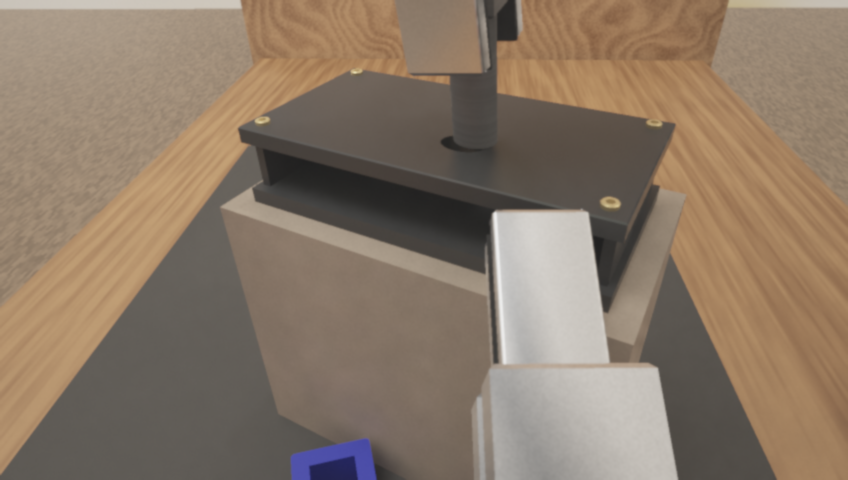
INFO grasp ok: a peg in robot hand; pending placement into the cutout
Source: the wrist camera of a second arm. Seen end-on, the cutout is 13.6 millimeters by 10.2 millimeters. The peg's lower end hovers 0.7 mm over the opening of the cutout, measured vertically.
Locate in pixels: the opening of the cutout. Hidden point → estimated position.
(463, 143)
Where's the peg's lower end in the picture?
(475, 141)
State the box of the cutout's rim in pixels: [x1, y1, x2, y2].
[440, 135, 486, 152]
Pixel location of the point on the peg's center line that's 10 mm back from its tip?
(474, 110)
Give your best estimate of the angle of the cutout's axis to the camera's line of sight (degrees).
64
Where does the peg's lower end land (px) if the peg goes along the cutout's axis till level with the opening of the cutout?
(475, 144)
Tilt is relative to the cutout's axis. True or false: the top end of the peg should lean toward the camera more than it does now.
False
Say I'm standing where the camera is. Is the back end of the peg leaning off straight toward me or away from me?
Toward
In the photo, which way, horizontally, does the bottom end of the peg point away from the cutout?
Right
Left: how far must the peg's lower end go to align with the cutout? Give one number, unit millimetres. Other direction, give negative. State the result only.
3.4
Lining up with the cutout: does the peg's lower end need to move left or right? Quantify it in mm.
3.4 mm left
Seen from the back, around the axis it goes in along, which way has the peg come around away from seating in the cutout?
Counterclockwise
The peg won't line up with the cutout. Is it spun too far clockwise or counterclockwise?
It's spun 5° too far counterclockwise.
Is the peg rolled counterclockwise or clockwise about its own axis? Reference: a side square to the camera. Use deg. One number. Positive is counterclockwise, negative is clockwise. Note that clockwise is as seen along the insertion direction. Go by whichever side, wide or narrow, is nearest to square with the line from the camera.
-21
